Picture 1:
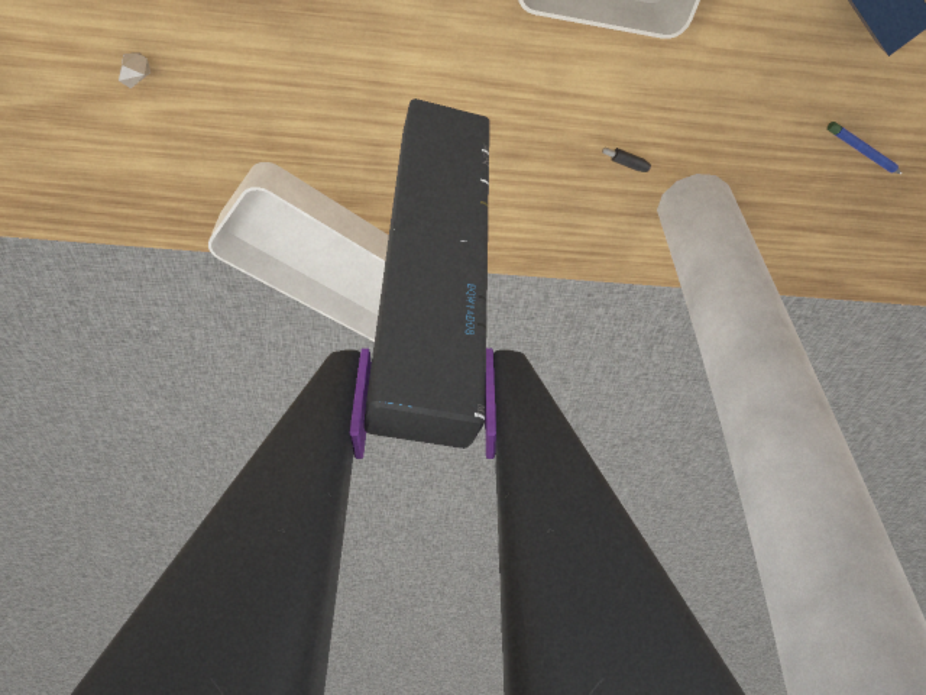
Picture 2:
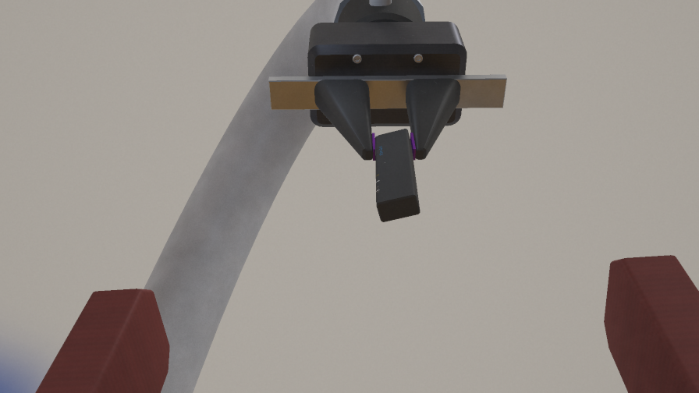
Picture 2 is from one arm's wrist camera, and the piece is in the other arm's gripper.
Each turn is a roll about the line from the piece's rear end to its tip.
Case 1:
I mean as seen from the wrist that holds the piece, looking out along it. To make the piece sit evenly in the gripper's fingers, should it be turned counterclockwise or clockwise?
counterclockwise
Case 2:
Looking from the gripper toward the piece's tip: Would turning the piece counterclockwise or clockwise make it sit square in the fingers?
counterclockwise
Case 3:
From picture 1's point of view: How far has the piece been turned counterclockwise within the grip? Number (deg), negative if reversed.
-15
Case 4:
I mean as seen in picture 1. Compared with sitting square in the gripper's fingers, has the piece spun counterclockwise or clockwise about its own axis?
clockwise
